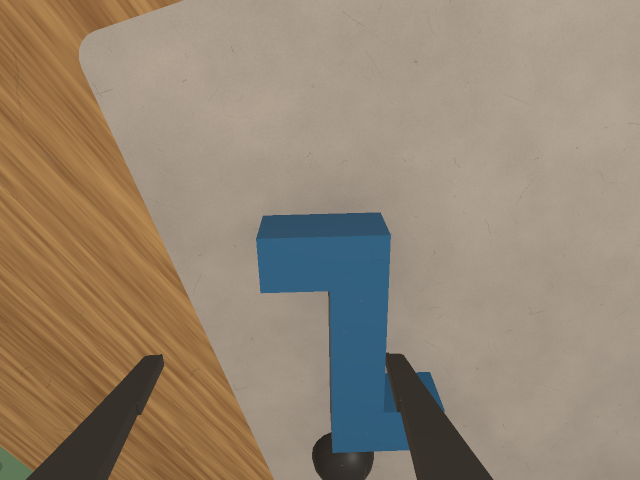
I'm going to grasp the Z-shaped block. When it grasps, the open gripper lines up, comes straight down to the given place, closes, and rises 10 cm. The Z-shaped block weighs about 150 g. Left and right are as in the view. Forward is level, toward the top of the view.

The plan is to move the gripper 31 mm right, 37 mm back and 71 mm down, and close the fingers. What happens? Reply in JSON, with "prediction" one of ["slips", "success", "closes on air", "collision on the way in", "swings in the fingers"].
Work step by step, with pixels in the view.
Open fingertips: [288, 328] and [424, 328]
Their height above the table: 39 mm
Way in: clear.
Between the pads: nothing. They close 8 mm short of it.
Answer: {"prediction": "closes on air"}

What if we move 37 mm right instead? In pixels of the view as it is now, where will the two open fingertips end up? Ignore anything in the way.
[293, 359] and [512, 357]

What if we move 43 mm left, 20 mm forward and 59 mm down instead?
[88, 222] and [253, 222]
